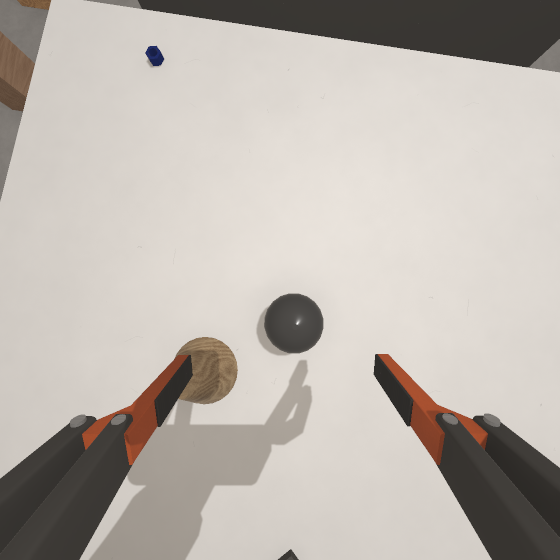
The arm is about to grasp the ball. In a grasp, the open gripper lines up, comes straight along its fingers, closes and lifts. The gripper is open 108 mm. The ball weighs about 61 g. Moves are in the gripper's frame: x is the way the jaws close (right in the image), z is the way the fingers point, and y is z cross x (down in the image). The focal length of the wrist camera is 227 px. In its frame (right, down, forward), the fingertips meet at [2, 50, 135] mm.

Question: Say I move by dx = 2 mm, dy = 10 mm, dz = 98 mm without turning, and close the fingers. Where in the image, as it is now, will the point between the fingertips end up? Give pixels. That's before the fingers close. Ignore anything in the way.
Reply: [284, 319]

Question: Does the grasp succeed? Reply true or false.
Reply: true

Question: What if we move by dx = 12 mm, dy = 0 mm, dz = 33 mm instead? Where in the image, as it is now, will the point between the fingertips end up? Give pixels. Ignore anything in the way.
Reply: [298, 339]

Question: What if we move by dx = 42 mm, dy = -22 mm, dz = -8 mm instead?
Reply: [361, 335]

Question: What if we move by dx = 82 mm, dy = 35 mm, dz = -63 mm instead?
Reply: [518, 556]

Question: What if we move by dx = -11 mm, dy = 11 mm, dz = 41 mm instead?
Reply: [269, 348]

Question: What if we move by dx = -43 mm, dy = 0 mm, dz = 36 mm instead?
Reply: [225, 337]

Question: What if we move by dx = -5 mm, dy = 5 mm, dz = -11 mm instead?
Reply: [273, 383]

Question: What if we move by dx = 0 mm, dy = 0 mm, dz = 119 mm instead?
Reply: [282, 303]

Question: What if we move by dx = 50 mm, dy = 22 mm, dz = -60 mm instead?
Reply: [426, 515]
